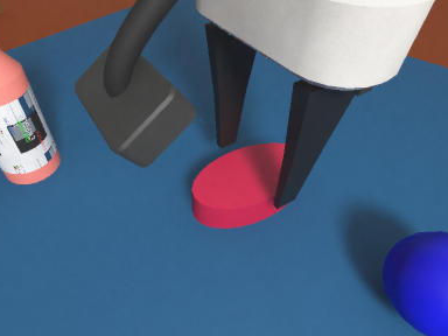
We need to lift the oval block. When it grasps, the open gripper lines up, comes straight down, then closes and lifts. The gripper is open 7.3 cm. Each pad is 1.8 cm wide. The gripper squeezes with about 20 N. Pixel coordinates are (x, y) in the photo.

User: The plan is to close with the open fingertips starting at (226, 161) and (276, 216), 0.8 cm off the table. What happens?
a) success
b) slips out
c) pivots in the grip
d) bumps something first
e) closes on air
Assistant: a
